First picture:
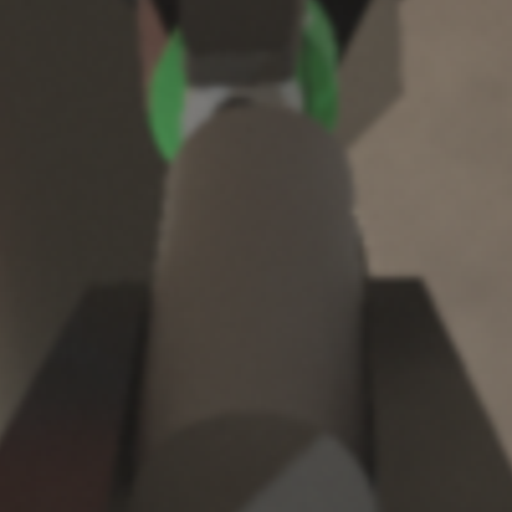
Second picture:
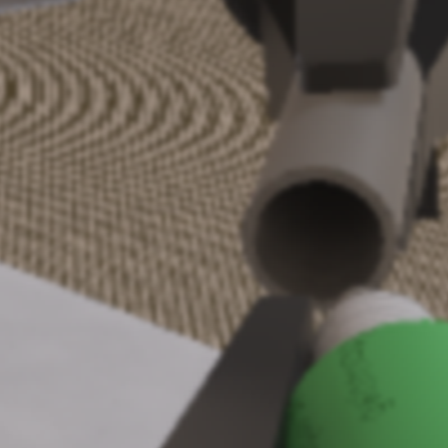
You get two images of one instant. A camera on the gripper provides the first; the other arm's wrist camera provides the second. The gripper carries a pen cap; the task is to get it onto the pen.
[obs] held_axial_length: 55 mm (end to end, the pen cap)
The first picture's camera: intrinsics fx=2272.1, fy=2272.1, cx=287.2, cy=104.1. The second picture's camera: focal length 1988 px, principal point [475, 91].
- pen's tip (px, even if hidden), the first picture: [234, 145]
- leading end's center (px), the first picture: [261, 188]
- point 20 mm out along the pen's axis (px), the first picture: [226, 181]
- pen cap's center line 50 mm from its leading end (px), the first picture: [252, 483]
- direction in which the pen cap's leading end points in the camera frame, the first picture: [0.00, -0.38, 0.93]
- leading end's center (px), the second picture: [318, 241]
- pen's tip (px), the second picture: [357, 307]
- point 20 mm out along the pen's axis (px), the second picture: [327, 230]
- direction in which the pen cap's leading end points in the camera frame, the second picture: [-0.02, 0.30, -0.95]
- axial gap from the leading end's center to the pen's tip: 25.7 mm
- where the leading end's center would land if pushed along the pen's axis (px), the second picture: [356, 339]
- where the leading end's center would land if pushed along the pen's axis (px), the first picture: [267, 141]
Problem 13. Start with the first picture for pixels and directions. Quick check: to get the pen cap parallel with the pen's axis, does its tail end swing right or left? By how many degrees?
left, 1 deg
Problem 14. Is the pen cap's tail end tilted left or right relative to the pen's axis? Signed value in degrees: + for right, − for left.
1
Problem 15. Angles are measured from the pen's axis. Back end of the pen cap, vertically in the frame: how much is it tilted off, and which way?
14°, down
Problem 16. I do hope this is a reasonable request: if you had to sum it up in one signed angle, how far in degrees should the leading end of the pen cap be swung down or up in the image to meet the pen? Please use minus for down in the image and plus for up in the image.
-14°
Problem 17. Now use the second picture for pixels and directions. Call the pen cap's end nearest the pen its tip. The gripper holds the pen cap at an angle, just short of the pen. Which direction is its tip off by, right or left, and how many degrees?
Left, 13 degrees
